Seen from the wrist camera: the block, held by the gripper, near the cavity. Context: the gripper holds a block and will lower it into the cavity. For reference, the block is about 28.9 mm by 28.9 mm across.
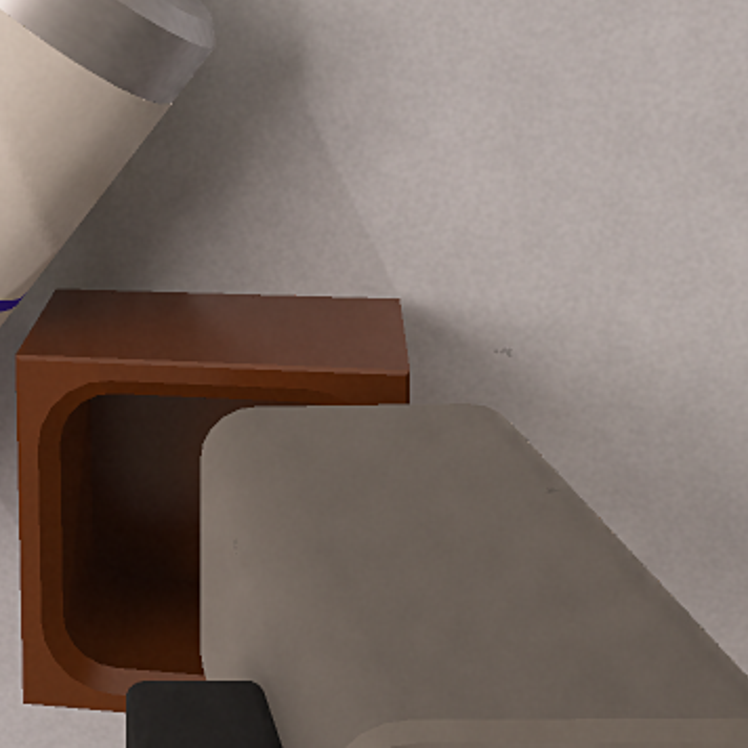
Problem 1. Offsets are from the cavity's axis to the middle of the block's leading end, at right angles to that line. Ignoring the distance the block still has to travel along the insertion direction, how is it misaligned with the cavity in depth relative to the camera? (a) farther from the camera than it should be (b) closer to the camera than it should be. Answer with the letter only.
b
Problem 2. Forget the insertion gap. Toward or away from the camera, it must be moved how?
Away from the camera
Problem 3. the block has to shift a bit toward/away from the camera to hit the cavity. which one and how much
away, 6 mm
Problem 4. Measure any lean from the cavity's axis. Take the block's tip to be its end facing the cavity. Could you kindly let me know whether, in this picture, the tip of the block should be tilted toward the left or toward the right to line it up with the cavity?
The tip should be tilted toward the right.
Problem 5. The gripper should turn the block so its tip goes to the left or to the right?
So the tip goes to the right.
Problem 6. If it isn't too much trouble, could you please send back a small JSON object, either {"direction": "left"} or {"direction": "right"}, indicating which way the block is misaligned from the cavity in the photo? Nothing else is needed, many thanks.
{"direction": "right"}
